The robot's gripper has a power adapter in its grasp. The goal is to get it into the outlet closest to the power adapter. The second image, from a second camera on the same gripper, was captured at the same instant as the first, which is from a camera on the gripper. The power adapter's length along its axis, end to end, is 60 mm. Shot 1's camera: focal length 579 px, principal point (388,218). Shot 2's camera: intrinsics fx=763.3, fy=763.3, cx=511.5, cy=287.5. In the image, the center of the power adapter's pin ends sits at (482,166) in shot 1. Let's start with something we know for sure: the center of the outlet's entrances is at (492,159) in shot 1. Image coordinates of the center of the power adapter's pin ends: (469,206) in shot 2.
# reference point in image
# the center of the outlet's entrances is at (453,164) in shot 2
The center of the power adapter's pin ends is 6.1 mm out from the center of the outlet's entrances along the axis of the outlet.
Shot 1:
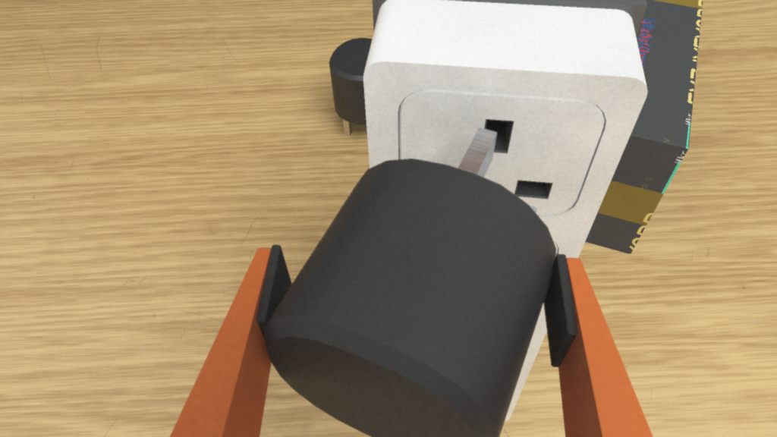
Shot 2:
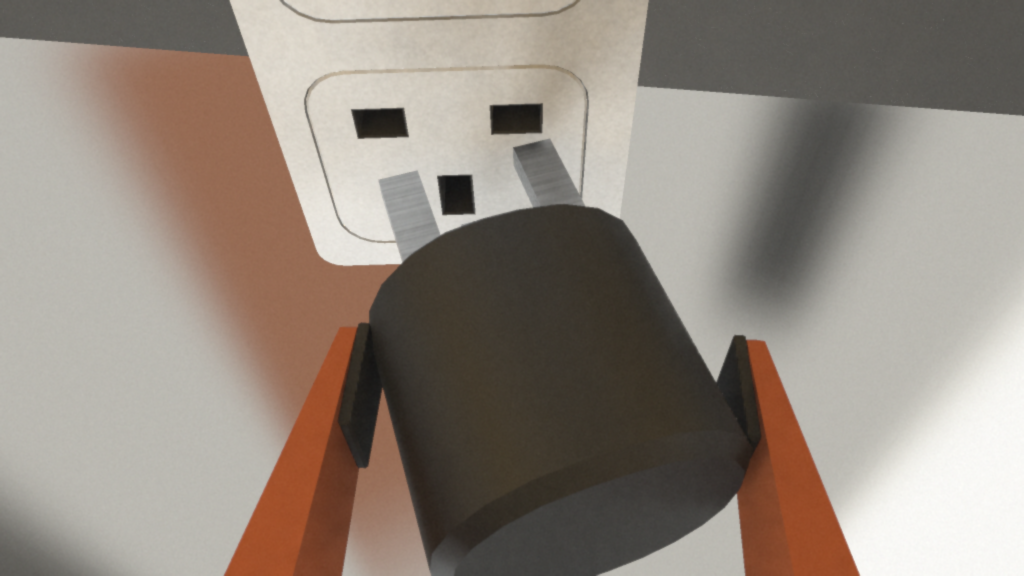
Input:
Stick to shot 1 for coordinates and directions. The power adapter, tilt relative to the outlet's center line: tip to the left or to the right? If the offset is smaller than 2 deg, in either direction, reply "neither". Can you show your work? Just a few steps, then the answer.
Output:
Tip at (482,166)
50 mm back along its center line: (392,355)
If it were straight, that would be at (473,377)
The difference has a component of 82.3 px to the left
At about 5.71 px/mm, that's 82.3 / 5.71 = 14.4 mm
Its tail end leans asin(14.4 / 50) = 17° that way, so its tip points to the right
Final answer: Right
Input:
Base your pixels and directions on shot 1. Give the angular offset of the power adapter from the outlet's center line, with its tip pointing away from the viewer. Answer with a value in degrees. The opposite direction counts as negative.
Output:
2
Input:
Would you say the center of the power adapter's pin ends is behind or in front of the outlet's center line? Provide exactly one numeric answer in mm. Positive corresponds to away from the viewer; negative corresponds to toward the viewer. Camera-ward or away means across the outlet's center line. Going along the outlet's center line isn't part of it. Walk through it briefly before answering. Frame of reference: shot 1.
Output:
Shot 1: tip at (482,166), outlet at (492,159)
Shot 2: tip at (469,206), outlet at (453,164)
Let g be the gap along the axis, d the offset away from shot 1's camera, and s the offset to the right in shot 1
s ≈ -2.2 mm
In shot 1 it looks 1.5 mm out along the axis: 0.72 g + 0.69 d + 0.01 s = 1.5
In shot 2 it looks 6.8 mm out along the axis: 0.69 g - 0.71 d + 0.14 s = 6.8
Solving: g = 6.1 mm, d = -4.1 mm
Final answer: -4.1
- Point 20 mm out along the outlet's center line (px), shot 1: (490,226)
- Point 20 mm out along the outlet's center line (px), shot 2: (450,254)
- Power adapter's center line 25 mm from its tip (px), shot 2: (515,320)
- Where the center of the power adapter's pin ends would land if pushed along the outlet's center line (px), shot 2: (470,180)
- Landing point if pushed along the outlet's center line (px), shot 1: (483,146)
